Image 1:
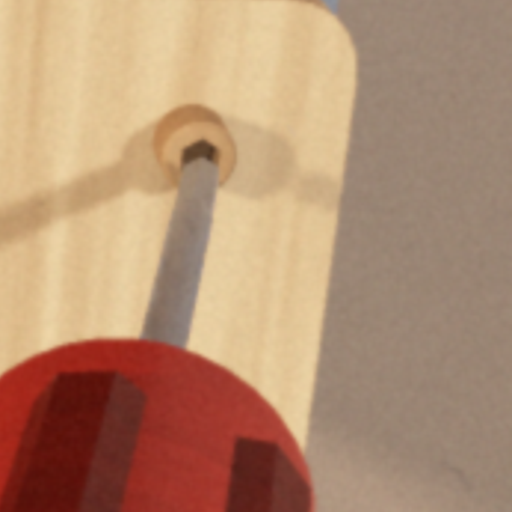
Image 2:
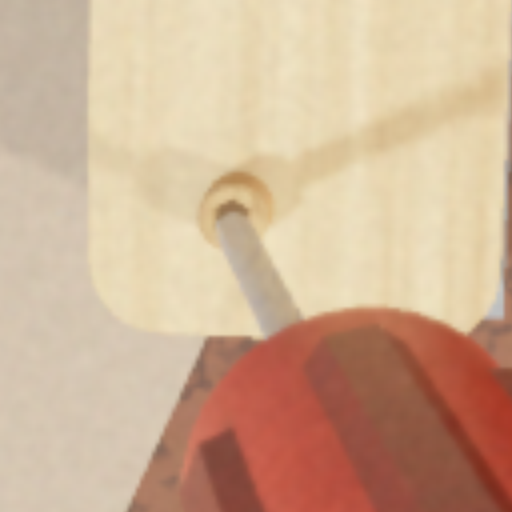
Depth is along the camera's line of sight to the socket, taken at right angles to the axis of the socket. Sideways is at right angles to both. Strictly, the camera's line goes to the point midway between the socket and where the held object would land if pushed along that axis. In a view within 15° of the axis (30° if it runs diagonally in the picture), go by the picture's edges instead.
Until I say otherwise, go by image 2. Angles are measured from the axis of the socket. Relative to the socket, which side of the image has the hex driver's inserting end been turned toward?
Left
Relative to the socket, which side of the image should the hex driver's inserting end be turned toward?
Right
